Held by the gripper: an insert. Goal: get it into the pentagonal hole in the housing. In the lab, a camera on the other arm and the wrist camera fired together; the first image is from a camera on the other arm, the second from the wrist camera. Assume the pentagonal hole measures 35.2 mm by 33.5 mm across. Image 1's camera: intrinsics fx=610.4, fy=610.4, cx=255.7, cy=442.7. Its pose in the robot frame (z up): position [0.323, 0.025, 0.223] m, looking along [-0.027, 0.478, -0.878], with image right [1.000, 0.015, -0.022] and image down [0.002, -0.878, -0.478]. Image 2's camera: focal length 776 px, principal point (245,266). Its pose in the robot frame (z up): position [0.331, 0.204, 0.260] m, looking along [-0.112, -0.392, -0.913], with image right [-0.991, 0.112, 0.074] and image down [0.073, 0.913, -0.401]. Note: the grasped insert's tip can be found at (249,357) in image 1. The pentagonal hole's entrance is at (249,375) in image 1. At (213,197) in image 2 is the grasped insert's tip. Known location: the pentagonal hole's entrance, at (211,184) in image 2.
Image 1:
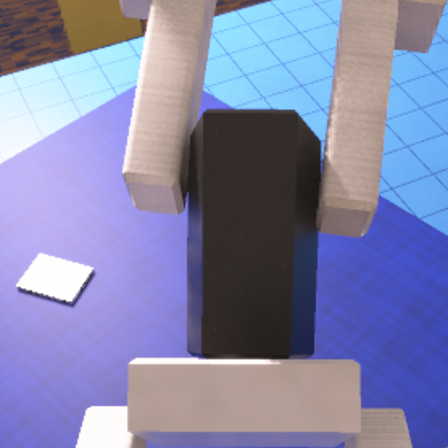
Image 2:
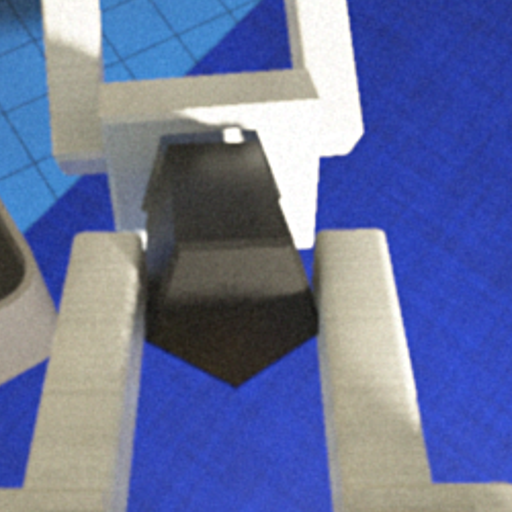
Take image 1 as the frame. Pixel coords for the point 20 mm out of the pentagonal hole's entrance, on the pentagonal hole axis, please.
(249,296)
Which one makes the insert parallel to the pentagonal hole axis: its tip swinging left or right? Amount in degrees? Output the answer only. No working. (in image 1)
Right, 1°
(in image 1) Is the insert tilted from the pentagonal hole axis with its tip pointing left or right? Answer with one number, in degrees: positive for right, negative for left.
-1
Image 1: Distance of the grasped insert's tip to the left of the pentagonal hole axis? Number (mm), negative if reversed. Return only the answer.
0.0
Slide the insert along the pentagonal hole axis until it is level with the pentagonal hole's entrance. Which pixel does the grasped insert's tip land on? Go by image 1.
(249,375)
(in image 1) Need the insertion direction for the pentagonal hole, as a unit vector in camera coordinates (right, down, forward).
[0.00, 1.00, -0.08]
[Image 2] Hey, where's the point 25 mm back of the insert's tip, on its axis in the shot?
(222,243)
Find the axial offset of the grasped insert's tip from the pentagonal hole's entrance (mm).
4.5 mm
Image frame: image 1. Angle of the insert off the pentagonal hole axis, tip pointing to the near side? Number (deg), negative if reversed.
-14
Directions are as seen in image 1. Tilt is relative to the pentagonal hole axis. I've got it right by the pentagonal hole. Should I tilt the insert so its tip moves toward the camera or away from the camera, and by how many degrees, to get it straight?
Tip toward the camera, 14°
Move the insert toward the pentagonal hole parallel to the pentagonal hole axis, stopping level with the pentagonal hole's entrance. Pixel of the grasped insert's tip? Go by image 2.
(211,185)
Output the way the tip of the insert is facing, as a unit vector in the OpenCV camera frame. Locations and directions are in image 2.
[-0.11, -0.47, 0.88]
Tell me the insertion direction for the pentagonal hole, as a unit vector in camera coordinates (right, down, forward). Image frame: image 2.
[-0.13, -0.67, 0.73]
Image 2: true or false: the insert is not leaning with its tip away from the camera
false
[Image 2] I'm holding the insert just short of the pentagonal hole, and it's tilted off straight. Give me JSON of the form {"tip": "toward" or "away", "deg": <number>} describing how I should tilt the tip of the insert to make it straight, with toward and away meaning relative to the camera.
{"tip": "toward", "deg": 14}
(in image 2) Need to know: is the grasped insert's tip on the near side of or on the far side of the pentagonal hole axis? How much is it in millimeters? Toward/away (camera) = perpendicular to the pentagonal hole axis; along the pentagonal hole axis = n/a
Far side, 0.3 mm
